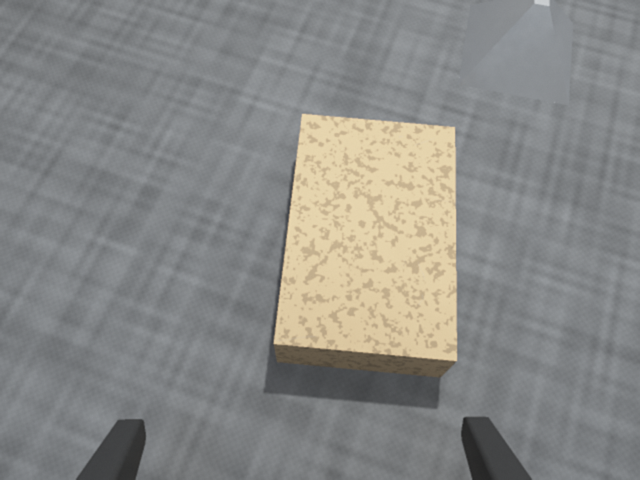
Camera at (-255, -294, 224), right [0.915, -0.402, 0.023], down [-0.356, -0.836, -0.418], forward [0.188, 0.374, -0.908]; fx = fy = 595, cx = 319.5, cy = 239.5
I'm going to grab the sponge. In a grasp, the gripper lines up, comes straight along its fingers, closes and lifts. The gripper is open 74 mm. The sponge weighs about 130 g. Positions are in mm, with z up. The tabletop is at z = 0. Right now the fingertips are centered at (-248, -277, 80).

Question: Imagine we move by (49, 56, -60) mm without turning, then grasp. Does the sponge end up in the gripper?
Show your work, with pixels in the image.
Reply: Open fingertips: (267, 253) and (463, 253)
Their height above the table: 19 mm
Way in: clear.
The fingers overlap it by 15 mm from their tips.
Width at the pads: 63 mm
Once gripped, the pads press on it about 10° from head-on.
Weight: about 130 g
Center of mass: (368, 241)
The pads can hold that.
Answer: Yes.

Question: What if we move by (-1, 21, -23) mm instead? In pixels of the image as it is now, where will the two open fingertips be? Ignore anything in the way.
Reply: (138, 369) and (402, 368)

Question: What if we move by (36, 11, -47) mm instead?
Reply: (278, 369) and (506, 367)

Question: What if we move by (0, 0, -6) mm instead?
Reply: (151, 431) and (456, 429)

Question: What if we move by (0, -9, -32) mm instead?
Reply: (183, 474) and (450, 472)
